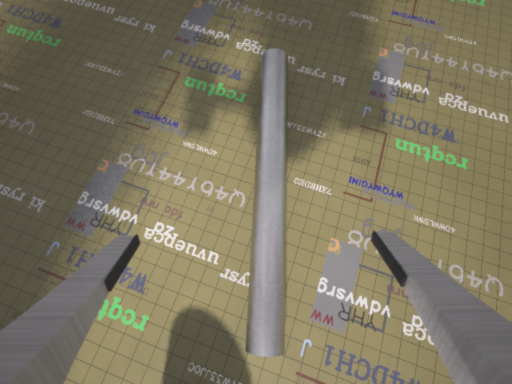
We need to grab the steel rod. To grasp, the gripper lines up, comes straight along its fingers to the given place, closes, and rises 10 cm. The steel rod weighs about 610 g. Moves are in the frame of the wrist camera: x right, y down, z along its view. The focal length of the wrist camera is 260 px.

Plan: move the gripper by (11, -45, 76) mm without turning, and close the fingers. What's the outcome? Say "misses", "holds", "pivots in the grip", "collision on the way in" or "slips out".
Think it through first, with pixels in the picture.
Open fingertips: (203, 156) and (340, 155)
Their height above the table: 9 mm
Way in: clear.
The fingers overlap it by 20 mm from their tips.
Width at the pads: 21 mm
Once gripped, the pads press on it about 5° from head-on.
Weight: about 610 g
Center of mass: (270, 178)
The pads can hold that.
Answer: holds

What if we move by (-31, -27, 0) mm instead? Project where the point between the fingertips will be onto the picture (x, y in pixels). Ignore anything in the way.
(182, 171)

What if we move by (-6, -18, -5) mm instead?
(240, 193)

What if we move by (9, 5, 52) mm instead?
(269, 230)

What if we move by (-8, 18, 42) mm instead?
(241, 255)
